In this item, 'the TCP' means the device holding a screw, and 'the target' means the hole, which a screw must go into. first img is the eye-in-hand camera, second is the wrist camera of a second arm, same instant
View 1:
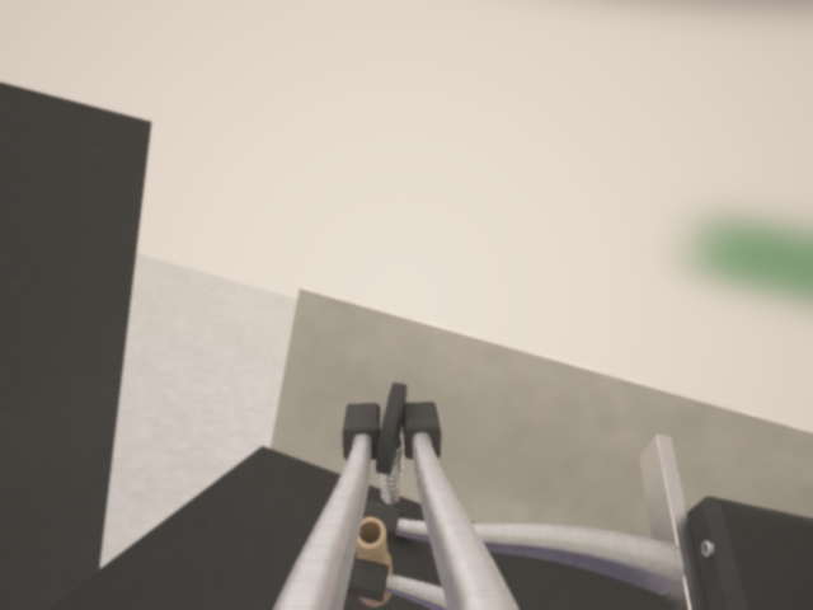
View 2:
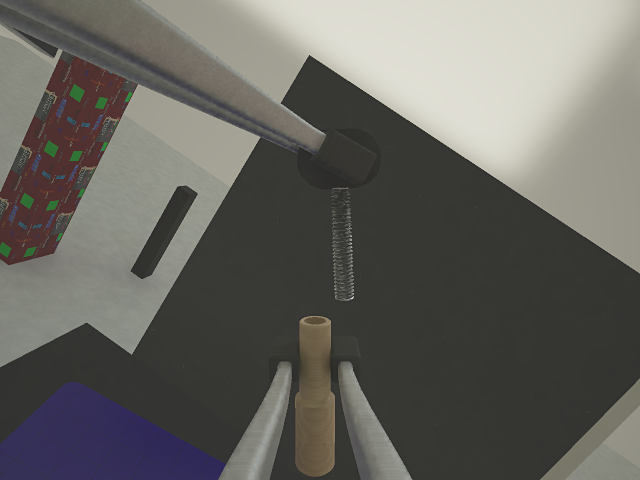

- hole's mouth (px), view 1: (370, 532)
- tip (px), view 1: (391, 495)
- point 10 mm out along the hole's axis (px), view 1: (368, 518)
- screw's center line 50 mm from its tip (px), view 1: (392, 410)
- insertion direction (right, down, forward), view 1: [0.00, 0.73, 0.69]
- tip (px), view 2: (344, 298)
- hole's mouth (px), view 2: (315, 320)
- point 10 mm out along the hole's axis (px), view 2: (315, 290)
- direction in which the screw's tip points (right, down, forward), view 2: [0.05, 0.98, 0.17]
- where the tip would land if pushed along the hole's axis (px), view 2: (344, 326)
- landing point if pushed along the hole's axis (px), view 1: (391, 508)
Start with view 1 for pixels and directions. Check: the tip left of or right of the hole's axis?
right
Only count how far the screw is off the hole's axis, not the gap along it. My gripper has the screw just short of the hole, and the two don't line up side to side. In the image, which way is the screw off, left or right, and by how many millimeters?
Right, 7.3 mm
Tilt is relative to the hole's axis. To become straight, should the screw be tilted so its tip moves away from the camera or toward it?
It should be tilted so its tip moves toward the camera.
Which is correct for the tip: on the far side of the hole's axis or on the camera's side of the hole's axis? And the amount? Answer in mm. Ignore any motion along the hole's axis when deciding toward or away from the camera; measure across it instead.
far side, 7.3 mm
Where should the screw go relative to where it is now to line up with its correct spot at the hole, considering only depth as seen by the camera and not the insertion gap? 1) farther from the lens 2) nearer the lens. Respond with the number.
2
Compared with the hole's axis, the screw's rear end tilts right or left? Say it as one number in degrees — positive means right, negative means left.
+1
